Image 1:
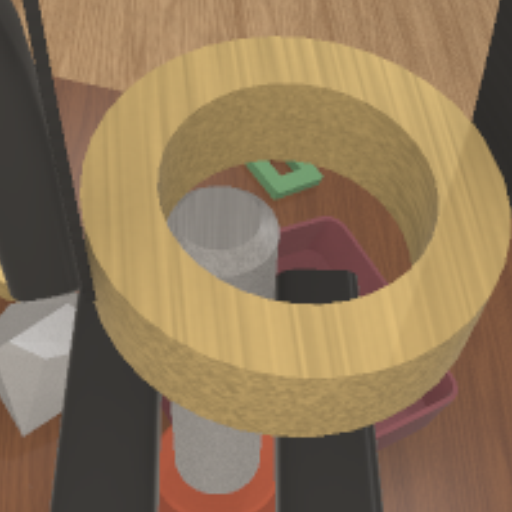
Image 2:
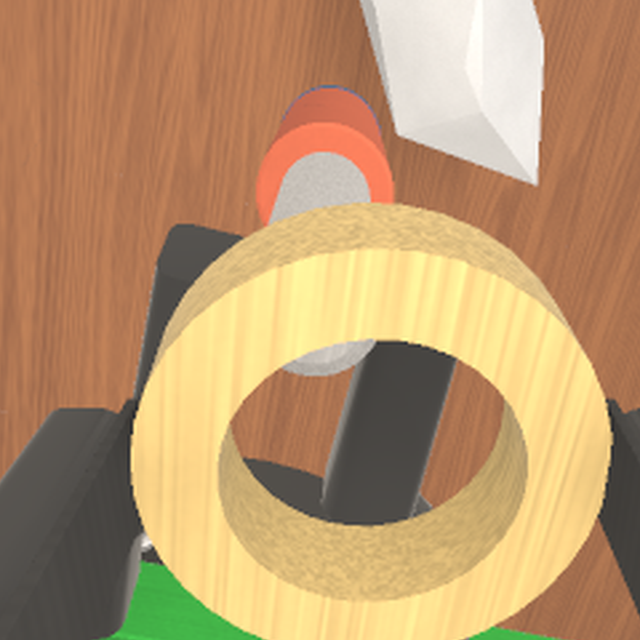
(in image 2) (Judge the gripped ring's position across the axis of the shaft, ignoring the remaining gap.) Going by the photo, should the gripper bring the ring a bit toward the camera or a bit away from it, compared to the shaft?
A bit toward the camera, 8 mm.
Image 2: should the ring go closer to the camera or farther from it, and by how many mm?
closer to the camera, 8 mm
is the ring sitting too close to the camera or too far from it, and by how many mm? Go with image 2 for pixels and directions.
too far from the camera, 8 mm
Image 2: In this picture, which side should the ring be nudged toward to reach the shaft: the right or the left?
It should be nudged toward the left.
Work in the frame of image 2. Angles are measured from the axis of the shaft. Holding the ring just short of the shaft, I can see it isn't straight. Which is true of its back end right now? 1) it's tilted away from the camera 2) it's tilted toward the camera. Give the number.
1
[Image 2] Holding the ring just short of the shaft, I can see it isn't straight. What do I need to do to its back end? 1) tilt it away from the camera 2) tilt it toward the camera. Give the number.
2
